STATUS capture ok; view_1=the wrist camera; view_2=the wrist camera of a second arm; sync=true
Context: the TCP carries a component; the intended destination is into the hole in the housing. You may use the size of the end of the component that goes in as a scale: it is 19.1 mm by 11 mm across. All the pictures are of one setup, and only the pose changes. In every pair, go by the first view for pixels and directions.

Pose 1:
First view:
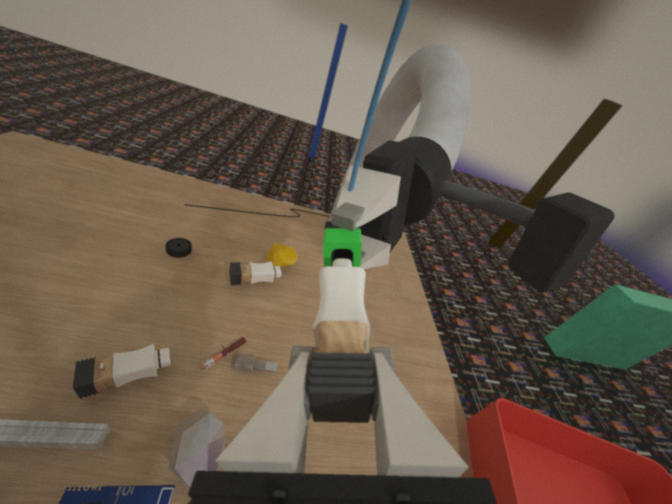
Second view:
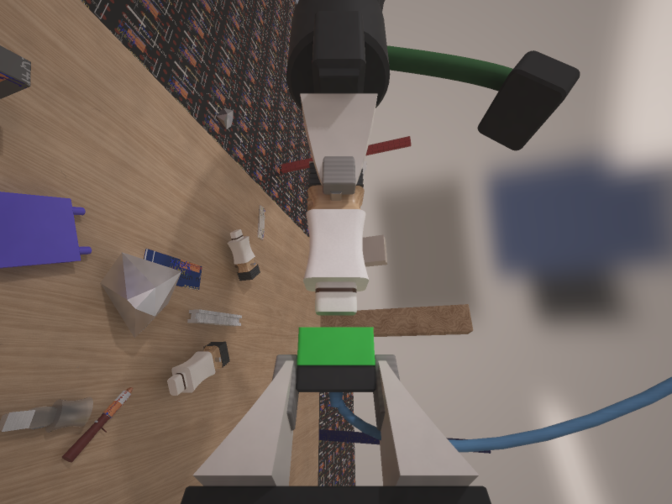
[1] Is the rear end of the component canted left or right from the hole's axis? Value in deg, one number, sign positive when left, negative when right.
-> 0

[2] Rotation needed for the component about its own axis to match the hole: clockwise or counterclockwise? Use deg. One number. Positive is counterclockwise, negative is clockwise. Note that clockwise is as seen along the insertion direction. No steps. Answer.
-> 0

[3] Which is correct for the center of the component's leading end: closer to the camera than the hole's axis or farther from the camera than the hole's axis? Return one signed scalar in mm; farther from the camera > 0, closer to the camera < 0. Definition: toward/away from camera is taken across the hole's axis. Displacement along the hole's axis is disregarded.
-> 0.0

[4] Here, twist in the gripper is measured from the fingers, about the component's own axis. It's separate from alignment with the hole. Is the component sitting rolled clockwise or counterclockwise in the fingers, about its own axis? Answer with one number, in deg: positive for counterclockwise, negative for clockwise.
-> 0

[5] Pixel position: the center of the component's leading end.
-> (342, 270)

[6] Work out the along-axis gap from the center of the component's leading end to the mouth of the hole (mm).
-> 7.4

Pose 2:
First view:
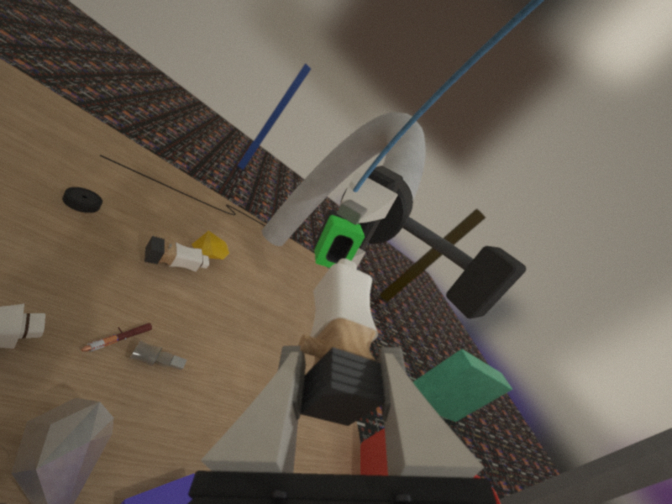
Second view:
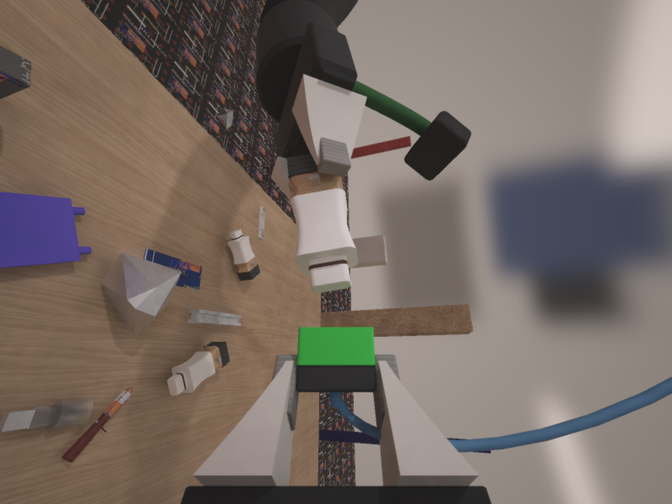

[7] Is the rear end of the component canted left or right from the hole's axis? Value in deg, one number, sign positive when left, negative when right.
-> 8

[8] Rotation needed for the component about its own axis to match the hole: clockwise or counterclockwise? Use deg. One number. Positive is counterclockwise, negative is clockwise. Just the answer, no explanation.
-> 5

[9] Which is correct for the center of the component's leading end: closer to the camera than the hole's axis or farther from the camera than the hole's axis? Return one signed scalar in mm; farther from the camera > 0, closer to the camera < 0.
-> 1.8

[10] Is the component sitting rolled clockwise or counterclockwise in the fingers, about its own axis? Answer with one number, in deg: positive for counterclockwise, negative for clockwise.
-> -30

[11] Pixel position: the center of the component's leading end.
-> (342, 270)

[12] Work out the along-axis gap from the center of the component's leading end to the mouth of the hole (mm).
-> 19.9

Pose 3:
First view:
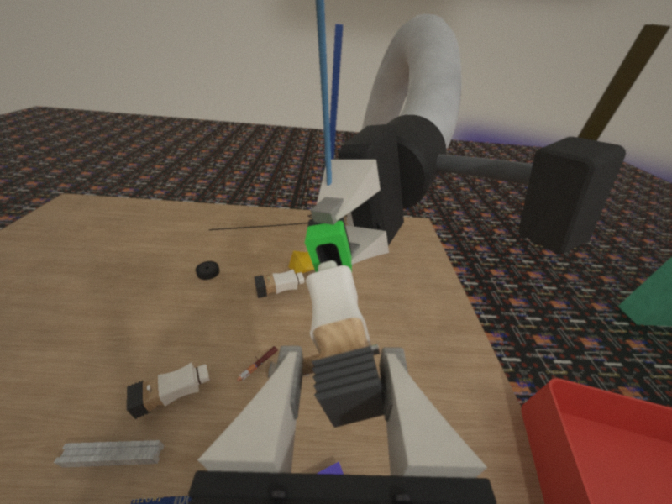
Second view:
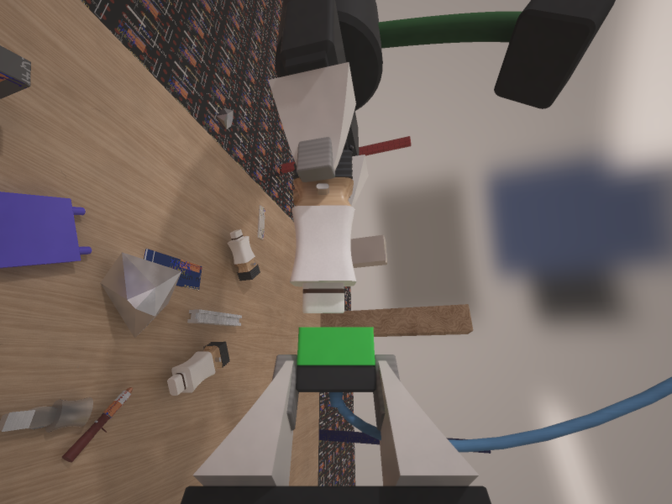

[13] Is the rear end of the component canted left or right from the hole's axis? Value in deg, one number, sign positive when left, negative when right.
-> -9

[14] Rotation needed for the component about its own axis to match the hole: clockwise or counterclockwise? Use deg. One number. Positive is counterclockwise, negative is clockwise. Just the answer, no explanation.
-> 0

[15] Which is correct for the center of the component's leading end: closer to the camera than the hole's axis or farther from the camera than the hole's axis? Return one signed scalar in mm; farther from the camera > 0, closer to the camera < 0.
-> 5.7

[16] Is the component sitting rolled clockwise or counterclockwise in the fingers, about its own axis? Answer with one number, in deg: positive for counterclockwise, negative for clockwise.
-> 13

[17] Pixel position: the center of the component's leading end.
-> (329, 273)

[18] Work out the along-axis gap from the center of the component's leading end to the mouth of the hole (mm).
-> 7.8
